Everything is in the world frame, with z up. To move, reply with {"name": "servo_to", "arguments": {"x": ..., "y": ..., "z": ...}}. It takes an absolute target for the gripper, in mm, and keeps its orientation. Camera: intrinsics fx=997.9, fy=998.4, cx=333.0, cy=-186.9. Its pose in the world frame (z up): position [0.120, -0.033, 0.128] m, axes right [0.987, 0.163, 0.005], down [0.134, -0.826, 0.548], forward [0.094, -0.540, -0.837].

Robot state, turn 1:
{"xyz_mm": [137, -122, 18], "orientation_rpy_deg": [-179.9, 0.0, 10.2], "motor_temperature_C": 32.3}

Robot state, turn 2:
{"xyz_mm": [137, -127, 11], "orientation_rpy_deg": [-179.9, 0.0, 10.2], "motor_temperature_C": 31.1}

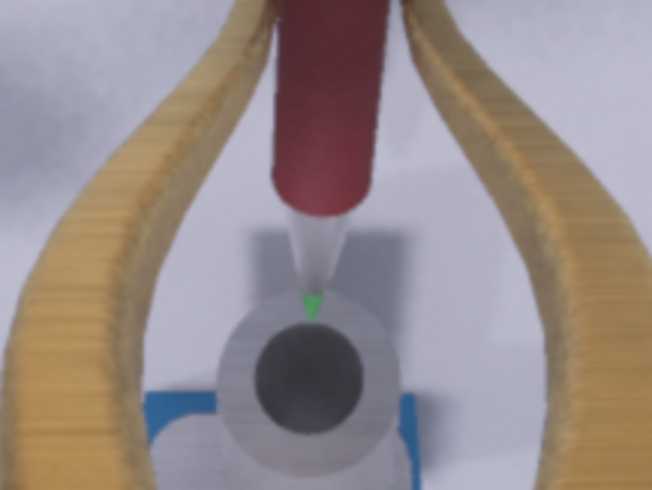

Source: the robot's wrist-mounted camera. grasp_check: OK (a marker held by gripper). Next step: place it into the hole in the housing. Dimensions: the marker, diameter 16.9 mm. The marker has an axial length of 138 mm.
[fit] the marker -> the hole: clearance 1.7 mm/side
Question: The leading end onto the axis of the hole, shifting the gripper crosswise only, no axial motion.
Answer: {"name": "servo_to", "arguments": {"x": 137, "y": -127, "z": 16}}
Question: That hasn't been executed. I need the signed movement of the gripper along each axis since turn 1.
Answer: [0, -5, -7]
